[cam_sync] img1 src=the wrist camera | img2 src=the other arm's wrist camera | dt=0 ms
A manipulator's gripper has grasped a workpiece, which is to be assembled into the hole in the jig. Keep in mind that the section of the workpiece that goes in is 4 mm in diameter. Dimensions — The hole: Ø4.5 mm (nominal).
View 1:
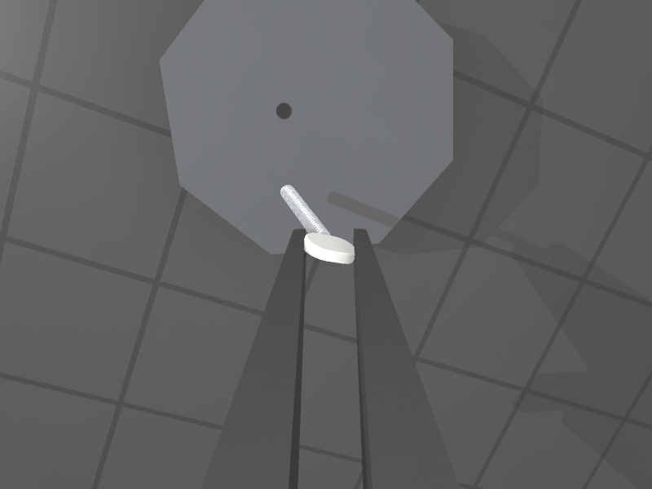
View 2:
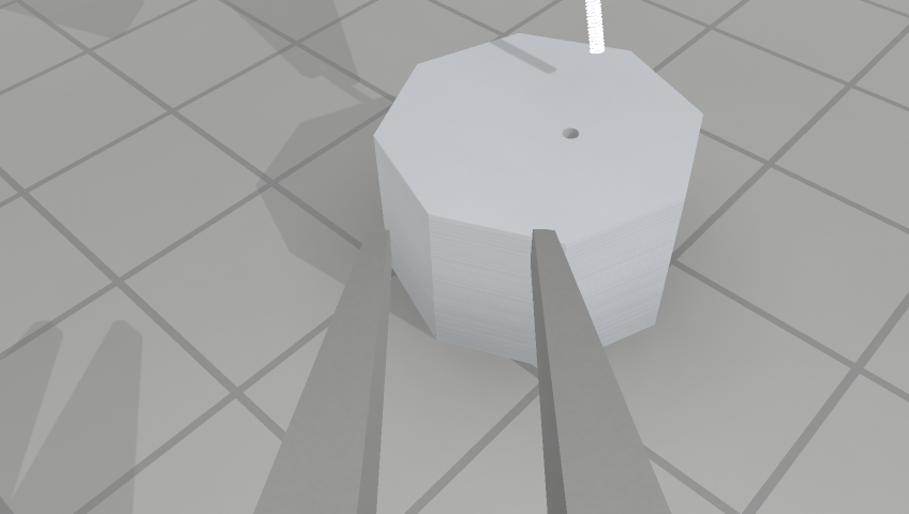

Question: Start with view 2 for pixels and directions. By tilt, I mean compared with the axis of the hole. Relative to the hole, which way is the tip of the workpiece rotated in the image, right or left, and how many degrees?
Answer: Right, 11.3 degrees
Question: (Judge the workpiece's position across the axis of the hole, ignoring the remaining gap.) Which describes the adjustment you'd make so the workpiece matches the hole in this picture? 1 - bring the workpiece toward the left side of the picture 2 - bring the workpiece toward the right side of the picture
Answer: 1
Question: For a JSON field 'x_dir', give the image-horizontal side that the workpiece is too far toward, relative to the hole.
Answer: right
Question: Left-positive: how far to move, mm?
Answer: 4.7 mm
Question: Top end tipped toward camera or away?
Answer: away
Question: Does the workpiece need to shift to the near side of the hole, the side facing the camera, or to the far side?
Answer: near
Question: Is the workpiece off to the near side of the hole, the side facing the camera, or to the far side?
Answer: far
